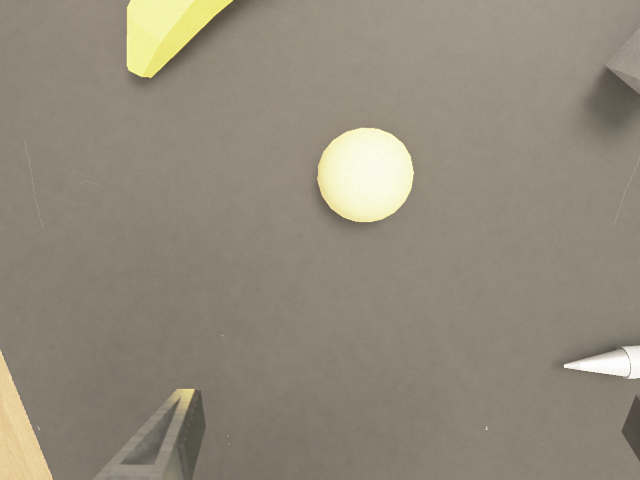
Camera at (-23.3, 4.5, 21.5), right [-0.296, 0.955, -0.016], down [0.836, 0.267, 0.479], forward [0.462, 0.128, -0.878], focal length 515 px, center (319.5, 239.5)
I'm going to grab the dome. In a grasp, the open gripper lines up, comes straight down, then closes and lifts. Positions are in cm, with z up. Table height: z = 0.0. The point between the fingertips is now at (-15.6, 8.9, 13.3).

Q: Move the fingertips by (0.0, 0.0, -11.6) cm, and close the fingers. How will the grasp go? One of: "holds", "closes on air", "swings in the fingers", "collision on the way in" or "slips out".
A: slips out

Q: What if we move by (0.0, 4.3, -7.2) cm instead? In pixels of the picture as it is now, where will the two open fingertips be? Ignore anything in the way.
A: (365, 280) and (630, 282)

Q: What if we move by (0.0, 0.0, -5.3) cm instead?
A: (240, 277) and (540, 279)

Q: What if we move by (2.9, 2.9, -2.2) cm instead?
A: (300, 441) and (622, 445)

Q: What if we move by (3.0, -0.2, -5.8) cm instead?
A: (216, 336) and (485, 339)

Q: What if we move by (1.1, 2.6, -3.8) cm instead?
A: (309, 358) and (619, 361)
